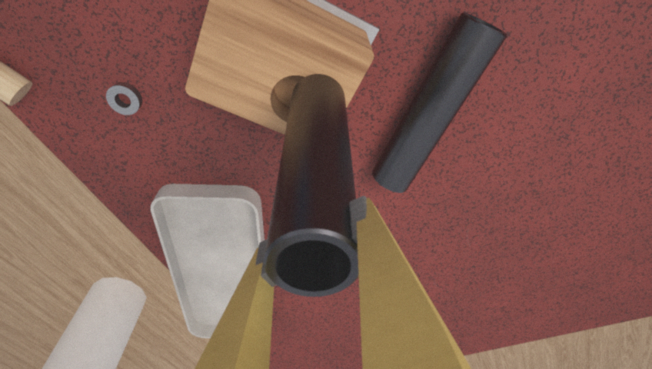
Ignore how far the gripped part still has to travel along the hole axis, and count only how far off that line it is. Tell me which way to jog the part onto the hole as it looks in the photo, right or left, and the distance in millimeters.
Left, 13.4 millimeters
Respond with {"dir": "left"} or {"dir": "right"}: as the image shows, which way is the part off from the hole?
{"dir": "right"}
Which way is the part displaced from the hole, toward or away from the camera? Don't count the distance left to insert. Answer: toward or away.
toward
